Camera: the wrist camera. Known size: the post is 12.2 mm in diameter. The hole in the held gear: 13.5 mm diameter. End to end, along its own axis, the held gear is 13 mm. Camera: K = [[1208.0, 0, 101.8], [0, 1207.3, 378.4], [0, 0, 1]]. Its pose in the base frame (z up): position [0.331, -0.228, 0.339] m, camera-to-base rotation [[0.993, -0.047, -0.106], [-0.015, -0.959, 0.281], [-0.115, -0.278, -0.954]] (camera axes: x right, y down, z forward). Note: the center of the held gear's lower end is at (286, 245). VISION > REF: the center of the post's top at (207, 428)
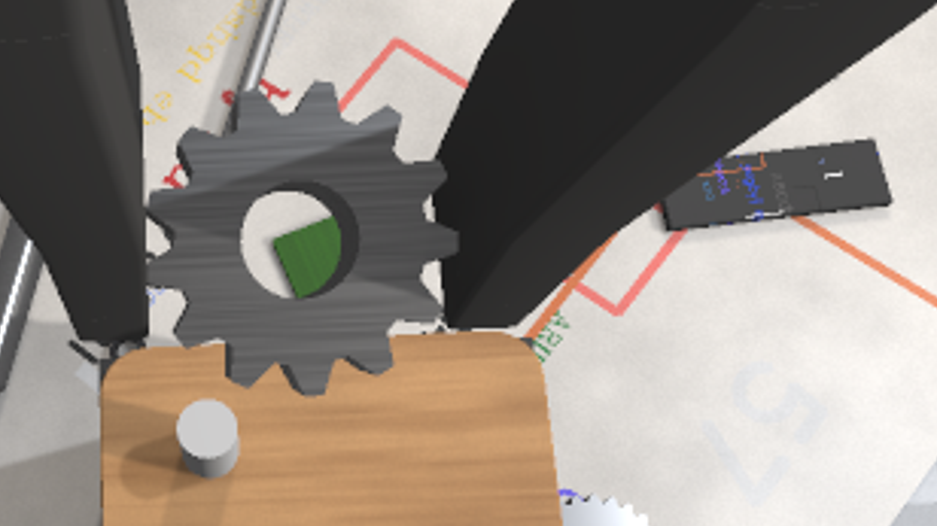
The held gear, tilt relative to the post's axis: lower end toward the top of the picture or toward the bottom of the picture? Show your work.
Lower end at (286, 245)
10 mm back along its center line: (296, 241)
If it were straight, that would be at (289, 212)
The difference has a component of 27.0 px toward the bottom of the picture
At about 7.9 px/mm, that's 27.0 / 7.9 = 3.4 mm
Its top leans asin(3.4 / 10) = 20° that way, so its lower end points toward the top of the picture
Answer: Up
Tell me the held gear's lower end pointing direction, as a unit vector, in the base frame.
[-0.07, 0.34, -0.94]
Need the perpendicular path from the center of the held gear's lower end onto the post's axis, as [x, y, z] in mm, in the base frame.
[-13.0, 0.3, 0.0]
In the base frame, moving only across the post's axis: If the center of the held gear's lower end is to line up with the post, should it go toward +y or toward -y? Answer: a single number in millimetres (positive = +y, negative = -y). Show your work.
Move to the right ≈ -13.0 mm, along [1.00, -0.02, 0.00]
Move toward the bottom of the picture ≈ -0.1 mm, along [-0.02, -1.00, 0.00]
y: -13.0 × -0.02 + -0.1 × -1.0 = 0.4 mm
Answer: 0.4
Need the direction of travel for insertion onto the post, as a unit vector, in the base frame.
[0.00, 0.00, -1.00]
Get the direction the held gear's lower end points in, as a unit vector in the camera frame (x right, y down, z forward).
[0.04, -0.06, 1.00]
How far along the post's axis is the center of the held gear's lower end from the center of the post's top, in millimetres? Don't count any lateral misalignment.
Can't tell exactly from nearly end-on: probably 82 to 107 mm. A look from the side would settle it.
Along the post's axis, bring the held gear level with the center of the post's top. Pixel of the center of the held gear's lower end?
(272, 427)
